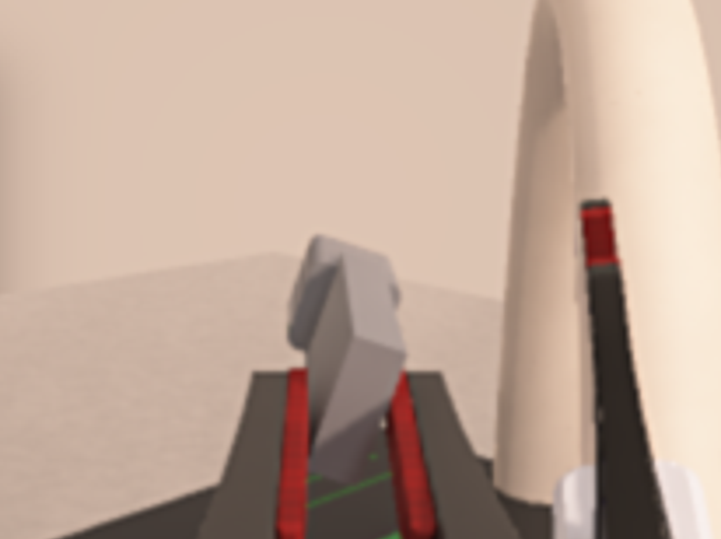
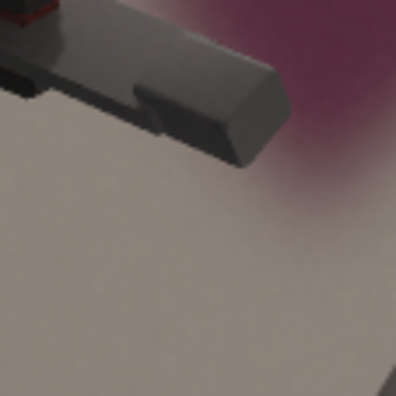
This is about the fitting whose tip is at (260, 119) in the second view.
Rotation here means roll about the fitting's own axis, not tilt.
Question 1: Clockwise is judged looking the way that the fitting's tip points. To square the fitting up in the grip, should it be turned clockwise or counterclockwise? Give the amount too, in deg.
Counterclockwise, 19 degrees

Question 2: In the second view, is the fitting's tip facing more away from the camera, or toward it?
Toward

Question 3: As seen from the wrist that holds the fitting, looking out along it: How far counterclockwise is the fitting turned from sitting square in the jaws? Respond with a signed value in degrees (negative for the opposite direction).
-19

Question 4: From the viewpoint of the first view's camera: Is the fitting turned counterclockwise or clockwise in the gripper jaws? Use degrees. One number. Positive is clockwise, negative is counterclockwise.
+19

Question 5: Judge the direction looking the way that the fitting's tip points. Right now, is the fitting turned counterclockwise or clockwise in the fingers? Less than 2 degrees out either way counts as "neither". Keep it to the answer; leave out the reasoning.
Clockwise
